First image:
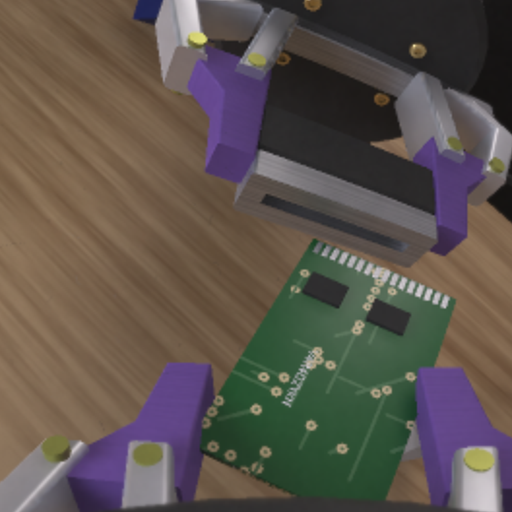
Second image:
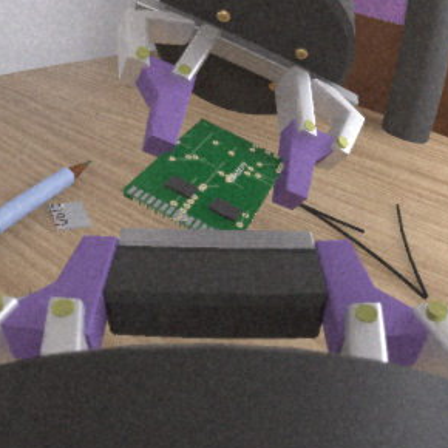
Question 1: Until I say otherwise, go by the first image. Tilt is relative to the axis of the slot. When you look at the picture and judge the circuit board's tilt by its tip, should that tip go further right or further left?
The tip should go further left.
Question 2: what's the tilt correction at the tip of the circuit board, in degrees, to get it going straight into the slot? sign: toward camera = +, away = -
+11°
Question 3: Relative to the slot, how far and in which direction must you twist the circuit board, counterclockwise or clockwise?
Twist it 18° clockwise.
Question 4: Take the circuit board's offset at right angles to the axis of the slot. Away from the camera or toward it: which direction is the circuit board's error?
Away from the camera.
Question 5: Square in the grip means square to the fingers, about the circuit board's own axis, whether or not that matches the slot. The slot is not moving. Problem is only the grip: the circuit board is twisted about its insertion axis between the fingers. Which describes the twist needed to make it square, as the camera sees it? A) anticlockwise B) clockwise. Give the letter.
A
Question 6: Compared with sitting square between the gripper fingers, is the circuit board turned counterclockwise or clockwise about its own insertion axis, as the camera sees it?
Clockwise
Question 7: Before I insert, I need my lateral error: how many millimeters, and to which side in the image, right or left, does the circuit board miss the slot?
10.5 mm, right
